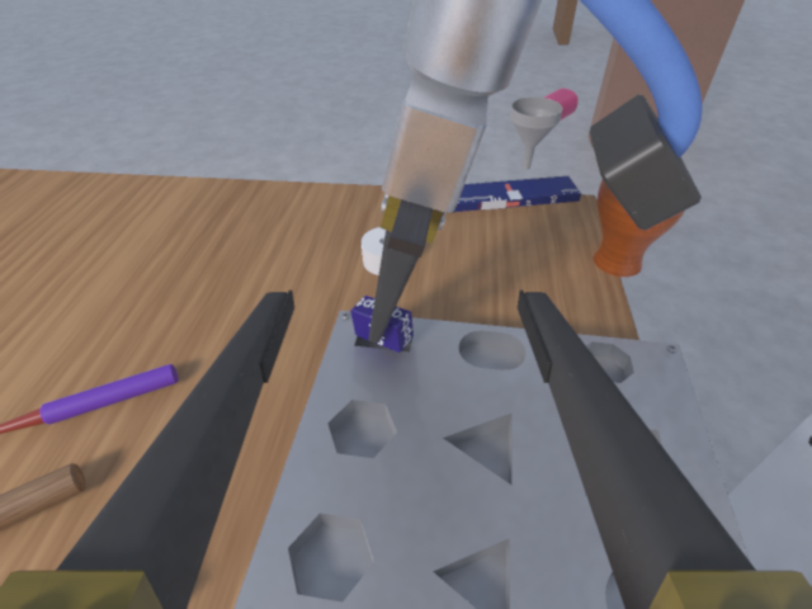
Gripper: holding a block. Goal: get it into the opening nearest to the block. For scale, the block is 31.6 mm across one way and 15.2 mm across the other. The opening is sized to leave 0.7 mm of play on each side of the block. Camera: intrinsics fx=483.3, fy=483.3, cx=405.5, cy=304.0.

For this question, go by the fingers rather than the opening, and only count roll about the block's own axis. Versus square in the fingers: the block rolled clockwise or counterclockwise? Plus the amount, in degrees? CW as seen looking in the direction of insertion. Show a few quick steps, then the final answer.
Across its leading end, its midline runs from (363, 328) to (405, 345)
Square in the fingers, that would run from (359, 335) to (409, 337)
So it's rolled about 23° clockwise
So: 23° clockwise
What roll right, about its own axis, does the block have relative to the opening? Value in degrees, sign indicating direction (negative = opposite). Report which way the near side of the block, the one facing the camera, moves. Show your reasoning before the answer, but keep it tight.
Across its leading end, its midline runs from (363, 328) to (405, 345)
Matched to the opening, that would run from (359, 335) to (409, 337)
So it's rolled about 23° left
So: -23
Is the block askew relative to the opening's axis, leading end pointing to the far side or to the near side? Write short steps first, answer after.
Leading end at (384, 336)
10 mm back along its center line: (382, 324)
If it were straight, that would be at (383, 324)
The difference has a component of 0.9 px to the far side
At about 1.26 px/mm, that's 0.9 / 1.26 = 0.7 mm
Its rear end leans asin(0.7 / 10) = 4° that way, so its leading end points to the near side
So: near side
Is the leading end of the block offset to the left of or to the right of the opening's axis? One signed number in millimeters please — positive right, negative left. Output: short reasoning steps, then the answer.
Leading end at (384, 336), opening at (384, 338)
Gap along the axis ≈ 1.6 mm
Pushed straight in, it lands at (384, 338)
Its miss has a component of 0.1 px right
Scale that way ≈ 1.69 px/mm
Offset = 0.1 / 1.69 = 0.1 mm
So: 0.1
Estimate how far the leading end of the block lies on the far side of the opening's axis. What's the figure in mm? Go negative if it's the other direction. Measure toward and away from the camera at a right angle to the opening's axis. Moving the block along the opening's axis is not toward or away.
0.0
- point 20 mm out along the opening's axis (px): (382, 314)
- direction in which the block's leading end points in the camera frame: [0.08, 0.76, 0.65]
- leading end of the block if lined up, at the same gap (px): (384, 336)
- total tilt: 5°
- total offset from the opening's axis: 0.1 mm
